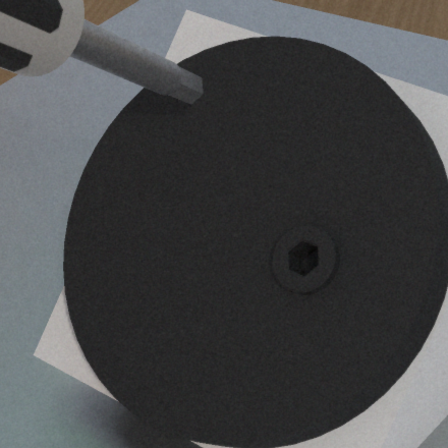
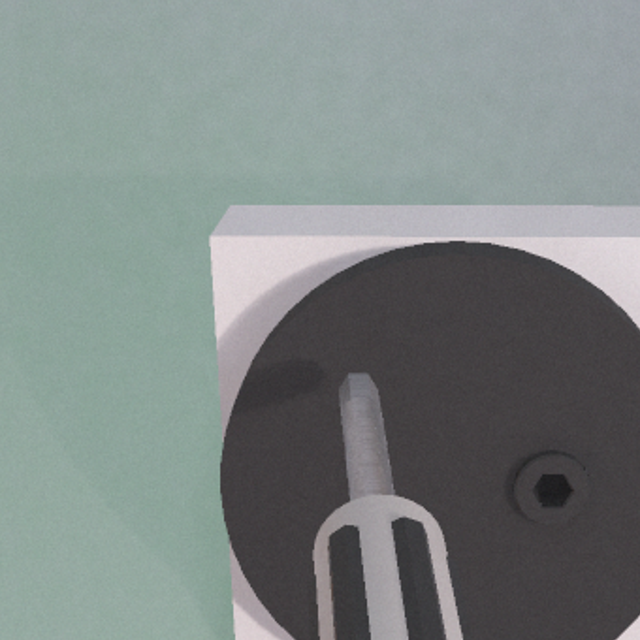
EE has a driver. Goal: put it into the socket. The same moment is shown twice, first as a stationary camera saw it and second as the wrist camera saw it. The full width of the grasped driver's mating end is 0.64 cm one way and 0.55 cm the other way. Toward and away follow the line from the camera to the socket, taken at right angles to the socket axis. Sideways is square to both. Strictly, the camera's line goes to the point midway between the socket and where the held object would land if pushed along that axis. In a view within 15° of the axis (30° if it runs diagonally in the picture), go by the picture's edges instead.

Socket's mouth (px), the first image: (302, 257)
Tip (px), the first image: (190, 88)
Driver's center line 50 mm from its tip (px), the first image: (42, 22)
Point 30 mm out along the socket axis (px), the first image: (231, 217)
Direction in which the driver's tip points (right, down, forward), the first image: [0.39, -0.02, 0.92]
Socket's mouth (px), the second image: (552, 491)
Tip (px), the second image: (358, 388)
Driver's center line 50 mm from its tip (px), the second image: (378, 545)
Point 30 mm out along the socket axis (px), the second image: (567, 560)
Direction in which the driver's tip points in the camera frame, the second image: [-0.10, -0.55, 0.83]
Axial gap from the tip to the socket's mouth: 9.0 mm
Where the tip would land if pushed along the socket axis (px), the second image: (360, 372)
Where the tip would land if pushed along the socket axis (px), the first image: (212, 104)
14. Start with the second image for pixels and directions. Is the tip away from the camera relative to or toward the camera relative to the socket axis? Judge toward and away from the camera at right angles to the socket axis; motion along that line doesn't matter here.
Toward
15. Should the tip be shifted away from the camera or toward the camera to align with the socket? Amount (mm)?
Away, 23.4 mm
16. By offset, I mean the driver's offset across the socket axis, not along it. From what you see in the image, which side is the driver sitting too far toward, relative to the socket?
The left
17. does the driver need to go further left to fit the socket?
no
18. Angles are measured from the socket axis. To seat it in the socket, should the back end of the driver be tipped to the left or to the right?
left
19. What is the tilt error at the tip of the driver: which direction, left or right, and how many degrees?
Left, 4.9°
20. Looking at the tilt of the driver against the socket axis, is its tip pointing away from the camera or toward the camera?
Toward
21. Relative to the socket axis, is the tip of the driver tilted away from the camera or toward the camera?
Toward
